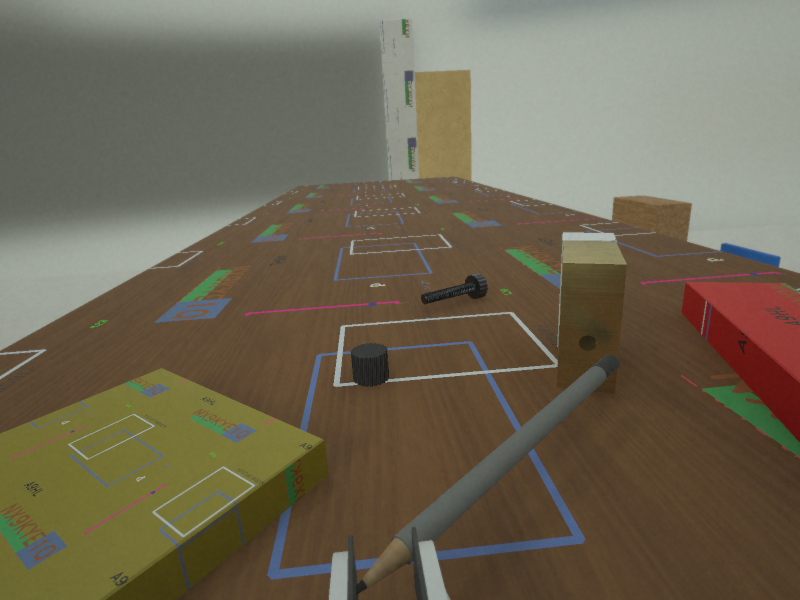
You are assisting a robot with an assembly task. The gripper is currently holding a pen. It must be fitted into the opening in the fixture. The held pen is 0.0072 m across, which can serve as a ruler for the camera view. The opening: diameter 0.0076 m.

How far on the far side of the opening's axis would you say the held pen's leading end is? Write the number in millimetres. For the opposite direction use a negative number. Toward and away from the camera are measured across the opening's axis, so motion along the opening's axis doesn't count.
3

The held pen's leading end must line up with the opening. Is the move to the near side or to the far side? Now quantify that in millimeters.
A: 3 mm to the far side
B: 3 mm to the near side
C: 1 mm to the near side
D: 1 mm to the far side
B

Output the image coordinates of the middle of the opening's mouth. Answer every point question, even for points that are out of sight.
[587, 343]

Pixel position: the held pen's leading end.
[611, 361]

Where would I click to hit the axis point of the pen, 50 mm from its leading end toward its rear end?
[554, 413]

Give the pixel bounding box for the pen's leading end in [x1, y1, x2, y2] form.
[605, 355, 618, 367]

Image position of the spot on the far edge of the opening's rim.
[589, 350]

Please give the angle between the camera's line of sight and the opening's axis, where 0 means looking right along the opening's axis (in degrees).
23.4°

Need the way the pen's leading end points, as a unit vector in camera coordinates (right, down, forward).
[0.70, -0.26, 0.66]

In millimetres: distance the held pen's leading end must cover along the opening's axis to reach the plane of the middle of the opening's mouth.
14 mm

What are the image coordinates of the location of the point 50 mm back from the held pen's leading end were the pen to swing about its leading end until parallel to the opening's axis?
[625, 428]

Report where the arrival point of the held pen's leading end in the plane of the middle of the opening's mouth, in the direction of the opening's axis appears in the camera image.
[609, 348]
